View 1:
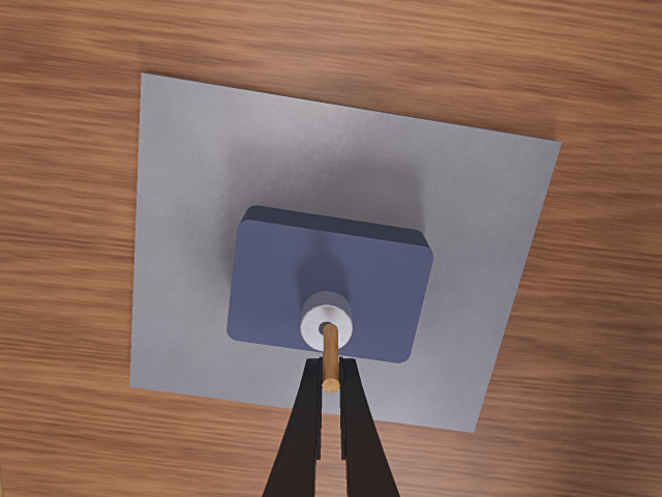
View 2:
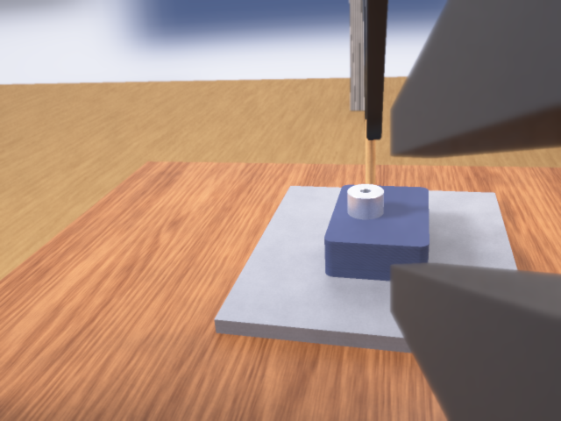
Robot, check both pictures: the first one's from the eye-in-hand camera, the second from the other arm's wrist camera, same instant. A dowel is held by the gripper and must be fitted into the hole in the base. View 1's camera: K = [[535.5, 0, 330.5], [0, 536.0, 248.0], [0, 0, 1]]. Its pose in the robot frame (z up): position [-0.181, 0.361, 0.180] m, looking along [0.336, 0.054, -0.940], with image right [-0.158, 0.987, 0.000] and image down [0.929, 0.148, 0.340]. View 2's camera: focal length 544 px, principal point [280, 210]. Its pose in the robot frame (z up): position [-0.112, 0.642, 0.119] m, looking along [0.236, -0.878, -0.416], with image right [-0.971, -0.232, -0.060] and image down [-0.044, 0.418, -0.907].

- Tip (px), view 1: [330, 330]
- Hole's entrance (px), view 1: [326, 329]
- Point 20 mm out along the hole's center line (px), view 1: [326, 358]
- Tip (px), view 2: [370, 182]
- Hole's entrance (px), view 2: [365, 190]
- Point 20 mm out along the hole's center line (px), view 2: [365, 154]
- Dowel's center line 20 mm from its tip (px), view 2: [370, 146]
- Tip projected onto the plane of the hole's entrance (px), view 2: [370, 191]
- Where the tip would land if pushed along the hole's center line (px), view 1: [330, 323]

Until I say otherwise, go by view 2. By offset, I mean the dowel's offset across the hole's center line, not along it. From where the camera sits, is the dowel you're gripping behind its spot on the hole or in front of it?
In front

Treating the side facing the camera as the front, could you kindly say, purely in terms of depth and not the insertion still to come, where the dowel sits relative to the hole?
In front of it

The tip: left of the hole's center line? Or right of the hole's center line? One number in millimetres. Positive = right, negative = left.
2.5

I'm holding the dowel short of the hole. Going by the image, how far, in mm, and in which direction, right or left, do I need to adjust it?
2.5 mm, left
